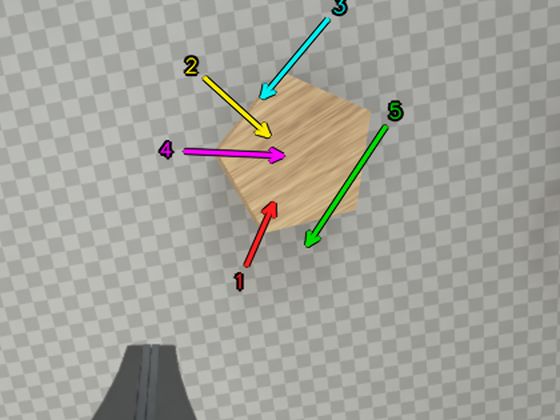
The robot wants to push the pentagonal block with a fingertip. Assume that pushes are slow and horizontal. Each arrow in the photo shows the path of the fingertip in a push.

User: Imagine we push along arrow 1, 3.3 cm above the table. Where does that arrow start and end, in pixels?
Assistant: From (246, 265) to (273, 204)

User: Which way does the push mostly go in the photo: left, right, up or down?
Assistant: up

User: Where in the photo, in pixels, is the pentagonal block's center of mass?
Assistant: (289, 157)

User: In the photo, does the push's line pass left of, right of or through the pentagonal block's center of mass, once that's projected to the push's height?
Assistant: Through it

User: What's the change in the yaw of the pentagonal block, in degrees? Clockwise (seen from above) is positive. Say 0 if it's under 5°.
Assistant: 0
